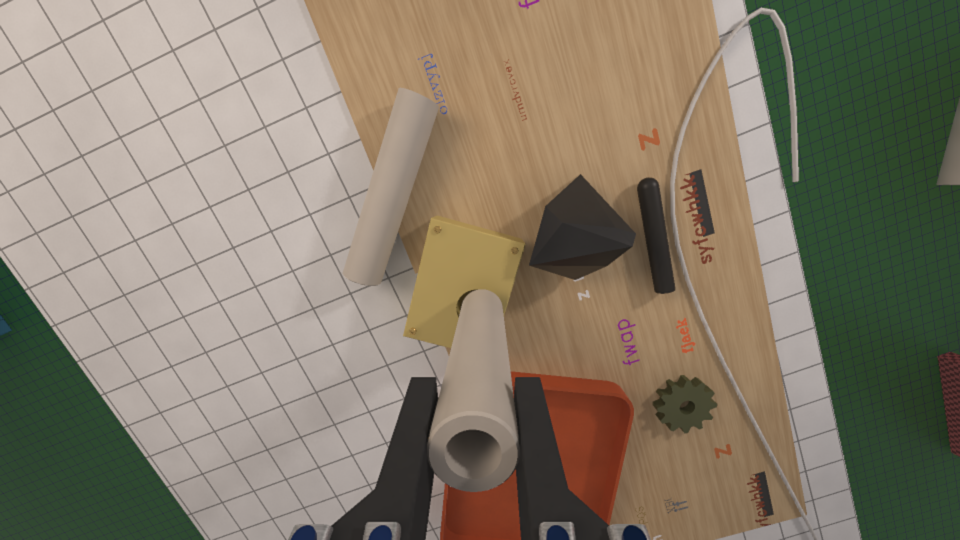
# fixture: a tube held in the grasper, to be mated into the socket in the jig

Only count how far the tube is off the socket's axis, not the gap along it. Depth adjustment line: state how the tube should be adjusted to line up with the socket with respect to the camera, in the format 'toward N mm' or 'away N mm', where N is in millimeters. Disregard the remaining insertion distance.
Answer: away 2.7 mm
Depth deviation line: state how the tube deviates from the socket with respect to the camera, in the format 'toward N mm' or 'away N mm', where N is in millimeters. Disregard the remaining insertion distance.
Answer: toward 2.7 mm
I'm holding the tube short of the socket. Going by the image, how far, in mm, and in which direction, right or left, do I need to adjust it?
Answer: 3.6 mm, left
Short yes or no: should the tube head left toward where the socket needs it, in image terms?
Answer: Yes
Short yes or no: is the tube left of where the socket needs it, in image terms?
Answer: No
